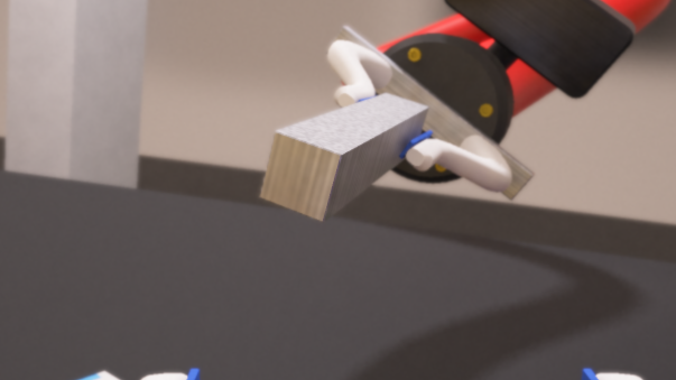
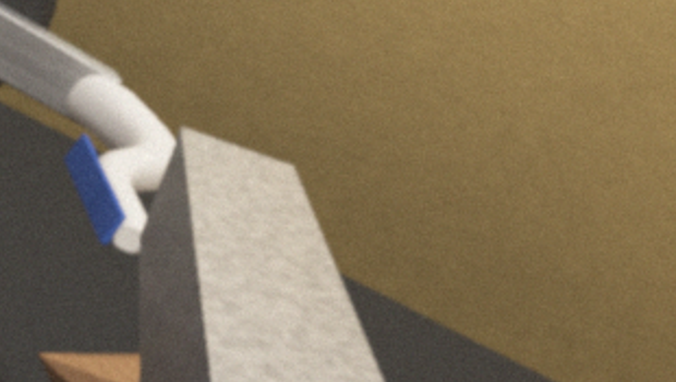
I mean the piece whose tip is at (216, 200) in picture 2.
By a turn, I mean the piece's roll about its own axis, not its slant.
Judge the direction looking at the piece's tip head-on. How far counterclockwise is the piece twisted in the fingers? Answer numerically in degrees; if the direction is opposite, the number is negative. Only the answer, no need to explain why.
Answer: 20
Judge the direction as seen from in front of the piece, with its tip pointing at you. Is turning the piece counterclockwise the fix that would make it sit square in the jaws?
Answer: No
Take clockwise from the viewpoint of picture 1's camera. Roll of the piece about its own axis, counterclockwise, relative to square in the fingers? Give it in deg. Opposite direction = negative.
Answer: 20
